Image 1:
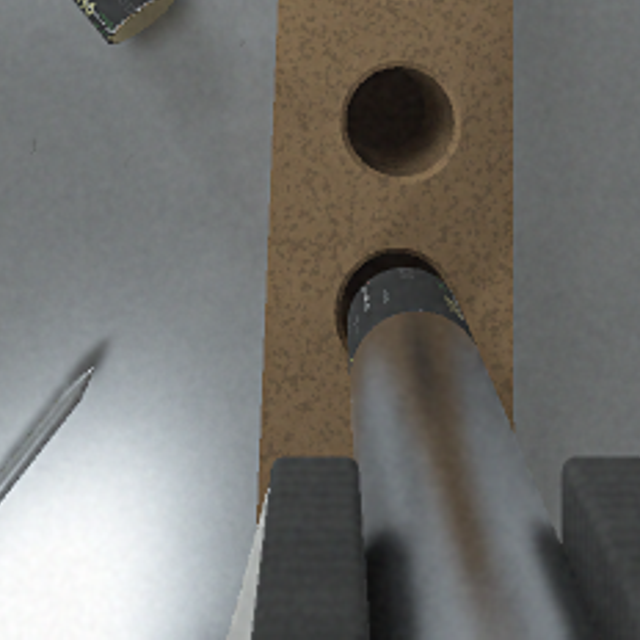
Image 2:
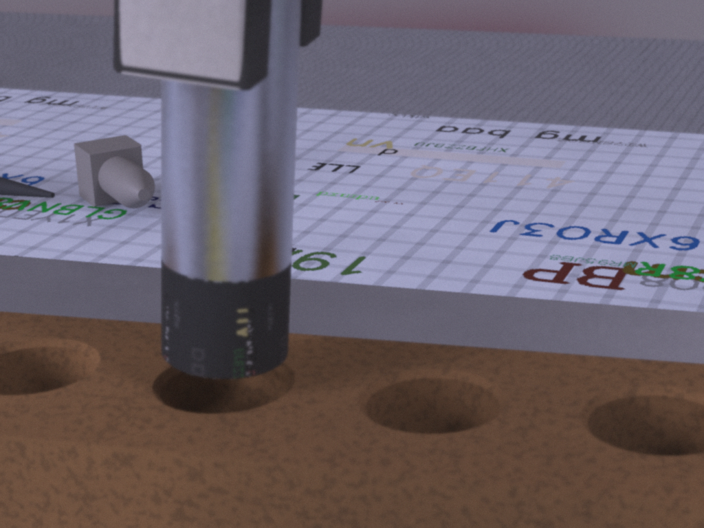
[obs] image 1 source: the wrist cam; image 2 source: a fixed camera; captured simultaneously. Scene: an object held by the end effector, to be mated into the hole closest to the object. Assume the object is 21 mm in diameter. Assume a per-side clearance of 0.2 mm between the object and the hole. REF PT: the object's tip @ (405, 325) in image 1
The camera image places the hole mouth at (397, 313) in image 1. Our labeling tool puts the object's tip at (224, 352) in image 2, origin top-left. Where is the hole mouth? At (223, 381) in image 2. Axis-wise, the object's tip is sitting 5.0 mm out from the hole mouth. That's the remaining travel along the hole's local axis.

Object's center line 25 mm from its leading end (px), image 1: (424, 411)
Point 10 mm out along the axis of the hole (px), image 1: (403, 335)
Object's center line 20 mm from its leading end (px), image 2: (227, 240)
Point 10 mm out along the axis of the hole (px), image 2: (219, 326)
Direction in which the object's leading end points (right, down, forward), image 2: [-0.05, 0.93, 0.37]
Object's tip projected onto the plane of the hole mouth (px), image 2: (226, 379)
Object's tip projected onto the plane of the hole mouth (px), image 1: (401, 314)

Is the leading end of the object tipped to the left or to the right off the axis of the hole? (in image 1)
Right

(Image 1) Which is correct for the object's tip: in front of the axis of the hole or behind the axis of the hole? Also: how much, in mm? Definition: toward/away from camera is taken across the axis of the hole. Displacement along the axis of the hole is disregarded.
Behind, 0.5 mm

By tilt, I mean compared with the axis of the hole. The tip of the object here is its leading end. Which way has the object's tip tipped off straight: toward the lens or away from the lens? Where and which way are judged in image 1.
Toward the lens, by 5°.

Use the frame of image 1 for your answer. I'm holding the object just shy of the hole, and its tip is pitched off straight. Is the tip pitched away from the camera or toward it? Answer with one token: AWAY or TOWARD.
TOWARD

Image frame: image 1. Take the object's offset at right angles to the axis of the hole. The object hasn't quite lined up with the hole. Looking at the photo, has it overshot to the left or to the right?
It has overshot to the right.

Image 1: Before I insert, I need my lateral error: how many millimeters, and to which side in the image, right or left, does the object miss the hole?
0.7 mm, right

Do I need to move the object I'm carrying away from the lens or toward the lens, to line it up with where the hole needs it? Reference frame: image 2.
I need to move it toward the lens.
